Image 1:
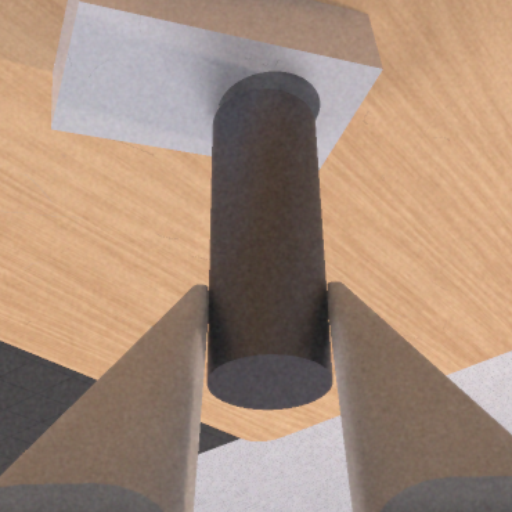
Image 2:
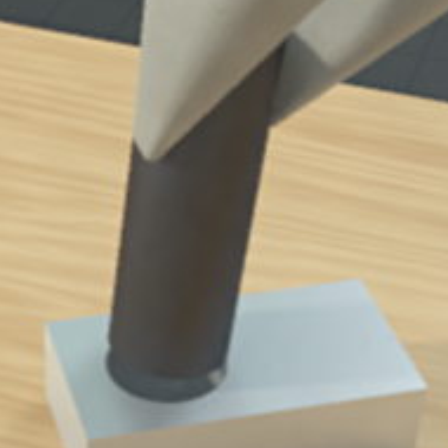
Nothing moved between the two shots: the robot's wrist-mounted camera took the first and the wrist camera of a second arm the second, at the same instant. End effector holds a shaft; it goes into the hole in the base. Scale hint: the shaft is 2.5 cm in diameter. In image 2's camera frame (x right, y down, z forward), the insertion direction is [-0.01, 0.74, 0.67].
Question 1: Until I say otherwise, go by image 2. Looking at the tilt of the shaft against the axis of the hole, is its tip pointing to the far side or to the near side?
near side
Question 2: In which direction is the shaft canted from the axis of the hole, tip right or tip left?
left
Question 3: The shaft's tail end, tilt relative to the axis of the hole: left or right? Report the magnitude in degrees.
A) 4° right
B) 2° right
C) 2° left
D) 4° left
A
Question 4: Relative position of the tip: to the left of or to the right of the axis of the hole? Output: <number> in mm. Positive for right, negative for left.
0.1
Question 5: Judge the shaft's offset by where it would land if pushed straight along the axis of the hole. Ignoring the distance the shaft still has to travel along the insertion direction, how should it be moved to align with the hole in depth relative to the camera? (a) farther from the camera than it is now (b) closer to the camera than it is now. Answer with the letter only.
b
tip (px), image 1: [264, 127]
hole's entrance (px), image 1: [268, 111]
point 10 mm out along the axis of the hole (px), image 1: [273, 141]
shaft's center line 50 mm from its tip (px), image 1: [267, 302]
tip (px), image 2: [168, 342]
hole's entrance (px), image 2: [166, 363]
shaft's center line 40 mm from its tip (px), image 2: [195, 170]
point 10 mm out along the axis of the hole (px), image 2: [168, 324]
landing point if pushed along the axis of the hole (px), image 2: [167, 355]
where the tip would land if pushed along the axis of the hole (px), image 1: [262, 116]
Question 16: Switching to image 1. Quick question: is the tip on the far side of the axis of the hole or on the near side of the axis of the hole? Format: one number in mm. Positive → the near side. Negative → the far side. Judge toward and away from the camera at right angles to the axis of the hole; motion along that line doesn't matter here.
-1.6
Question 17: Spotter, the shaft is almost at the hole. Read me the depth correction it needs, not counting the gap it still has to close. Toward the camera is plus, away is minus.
+1.6 mm
